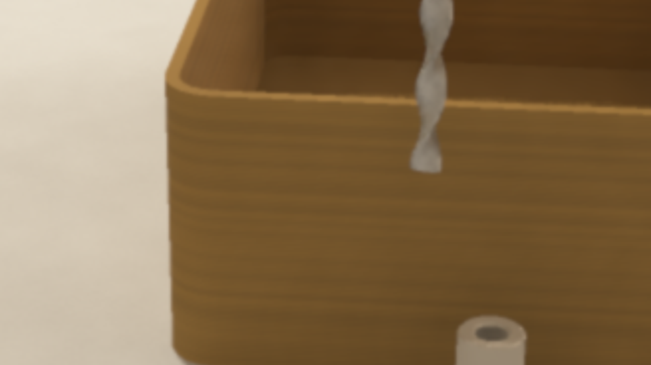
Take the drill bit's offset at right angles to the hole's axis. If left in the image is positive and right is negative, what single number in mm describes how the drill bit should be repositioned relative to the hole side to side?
-12.0 mm
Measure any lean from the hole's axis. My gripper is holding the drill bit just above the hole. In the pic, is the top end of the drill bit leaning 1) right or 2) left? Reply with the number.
1
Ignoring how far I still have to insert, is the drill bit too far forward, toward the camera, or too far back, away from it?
It's too far back.
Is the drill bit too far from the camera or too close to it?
Too far from the camera, by 10.3 mm.
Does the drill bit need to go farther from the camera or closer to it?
Closer to the camera, by 10.3 mm.
